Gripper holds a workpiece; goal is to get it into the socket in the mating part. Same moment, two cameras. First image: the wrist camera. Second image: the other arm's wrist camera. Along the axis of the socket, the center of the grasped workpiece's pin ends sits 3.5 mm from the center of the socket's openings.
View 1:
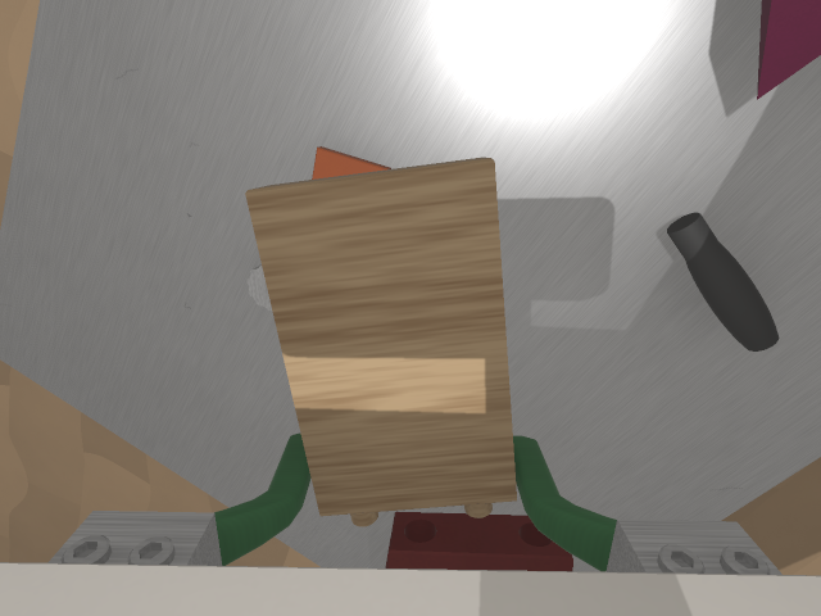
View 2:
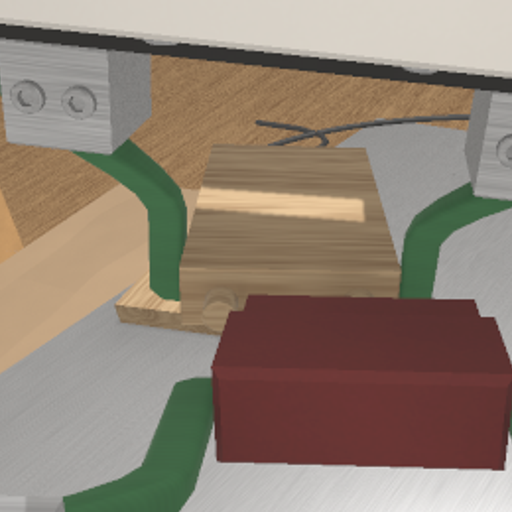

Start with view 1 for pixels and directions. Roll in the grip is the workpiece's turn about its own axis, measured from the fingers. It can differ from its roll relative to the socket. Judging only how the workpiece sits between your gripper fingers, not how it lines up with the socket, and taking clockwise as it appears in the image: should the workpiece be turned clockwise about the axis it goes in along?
No
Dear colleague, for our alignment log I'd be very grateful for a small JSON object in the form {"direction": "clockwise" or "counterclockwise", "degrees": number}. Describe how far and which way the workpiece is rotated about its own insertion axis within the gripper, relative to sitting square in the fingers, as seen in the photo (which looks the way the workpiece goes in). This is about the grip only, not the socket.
{"direction": "clockwise", "degrees": 2}
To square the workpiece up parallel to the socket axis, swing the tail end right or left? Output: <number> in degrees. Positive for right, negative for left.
5
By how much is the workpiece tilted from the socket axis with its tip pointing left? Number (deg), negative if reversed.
-5
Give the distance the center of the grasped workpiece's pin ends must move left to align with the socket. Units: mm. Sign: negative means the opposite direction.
-11
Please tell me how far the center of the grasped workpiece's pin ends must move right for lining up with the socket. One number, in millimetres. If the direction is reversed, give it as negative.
11
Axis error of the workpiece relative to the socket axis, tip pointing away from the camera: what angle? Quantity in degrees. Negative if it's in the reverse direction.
4
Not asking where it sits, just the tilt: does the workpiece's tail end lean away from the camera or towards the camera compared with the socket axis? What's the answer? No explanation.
towards
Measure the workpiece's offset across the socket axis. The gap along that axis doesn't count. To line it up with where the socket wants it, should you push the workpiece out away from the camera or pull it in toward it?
Pull in
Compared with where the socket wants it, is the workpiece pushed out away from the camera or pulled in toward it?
Pushed out
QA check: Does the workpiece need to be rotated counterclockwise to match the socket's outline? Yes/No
No
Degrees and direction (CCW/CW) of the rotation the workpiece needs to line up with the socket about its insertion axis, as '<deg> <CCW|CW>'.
2 CW
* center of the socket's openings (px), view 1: [477, 532]
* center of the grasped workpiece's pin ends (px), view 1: [421, 514]
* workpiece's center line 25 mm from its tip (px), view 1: [406, 408]
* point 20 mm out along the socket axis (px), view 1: [478, 445]
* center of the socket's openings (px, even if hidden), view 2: [360, 329]
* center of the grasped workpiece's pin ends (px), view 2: [290, 320]
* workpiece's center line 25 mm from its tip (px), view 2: [289, 248]
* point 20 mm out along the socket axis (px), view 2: [359, 274]
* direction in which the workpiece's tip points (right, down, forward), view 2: [0.06, 0.41, -0.91]
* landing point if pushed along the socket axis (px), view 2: [288, 330]
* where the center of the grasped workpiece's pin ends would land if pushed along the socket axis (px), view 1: [421, 528]
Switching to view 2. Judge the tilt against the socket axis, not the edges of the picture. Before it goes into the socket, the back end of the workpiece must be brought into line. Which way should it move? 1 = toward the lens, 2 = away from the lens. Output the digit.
2
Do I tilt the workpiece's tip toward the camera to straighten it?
Yes.
